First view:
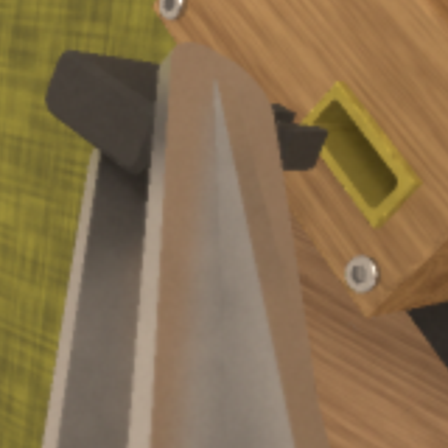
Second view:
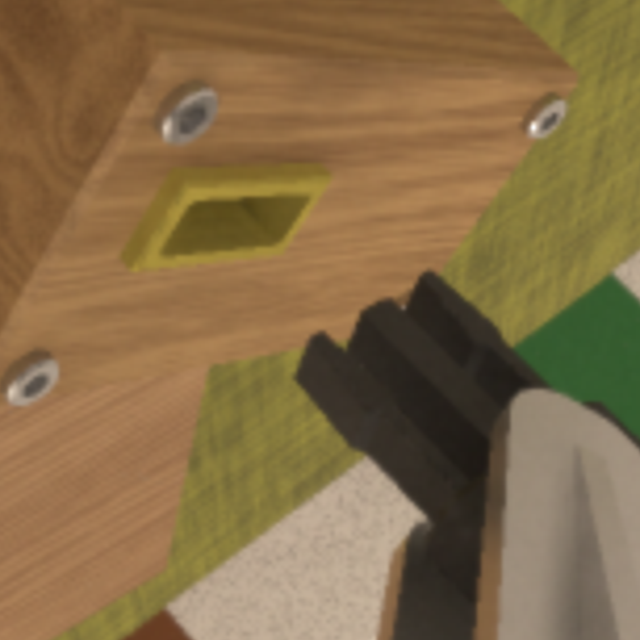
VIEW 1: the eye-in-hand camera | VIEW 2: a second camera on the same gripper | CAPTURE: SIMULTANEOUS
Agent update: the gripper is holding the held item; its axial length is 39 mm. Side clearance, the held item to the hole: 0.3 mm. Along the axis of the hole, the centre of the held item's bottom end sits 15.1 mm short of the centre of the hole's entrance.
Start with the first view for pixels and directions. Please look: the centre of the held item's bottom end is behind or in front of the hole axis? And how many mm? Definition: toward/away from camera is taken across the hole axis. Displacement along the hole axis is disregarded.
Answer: 3.5 mm behind

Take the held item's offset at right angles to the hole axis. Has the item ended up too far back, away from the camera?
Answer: Yes

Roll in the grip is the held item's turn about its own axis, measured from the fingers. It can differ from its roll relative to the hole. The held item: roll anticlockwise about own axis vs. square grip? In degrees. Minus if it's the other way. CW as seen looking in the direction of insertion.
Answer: +23

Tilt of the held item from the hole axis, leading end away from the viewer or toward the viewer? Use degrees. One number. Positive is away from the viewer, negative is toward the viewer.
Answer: -2

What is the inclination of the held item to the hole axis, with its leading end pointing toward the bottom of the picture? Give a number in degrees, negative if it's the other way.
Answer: +2

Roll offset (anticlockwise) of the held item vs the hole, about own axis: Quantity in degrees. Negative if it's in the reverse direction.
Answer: +23

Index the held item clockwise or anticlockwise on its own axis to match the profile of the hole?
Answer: clockwise
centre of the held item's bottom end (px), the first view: (282, 128)
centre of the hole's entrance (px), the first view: (353, 153)
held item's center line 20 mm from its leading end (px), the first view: (194, 119)
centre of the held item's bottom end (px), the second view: (363, 322)
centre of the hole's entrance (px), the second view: (238, 224)
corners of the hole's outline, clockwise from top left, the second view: (191, 200), (314, 193), (280, 245), (155, 258)
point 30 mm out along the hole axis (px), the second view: (435, 437)
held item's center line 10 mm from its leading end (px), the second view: (432, 392)
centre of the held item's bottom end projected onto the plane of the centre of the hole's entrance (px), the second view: (269, 221)
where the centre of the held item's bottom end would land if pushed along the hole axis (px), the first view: (337, 131)

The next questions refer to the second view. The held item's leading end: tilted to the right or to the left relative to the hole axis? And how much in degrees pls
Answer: 1° left
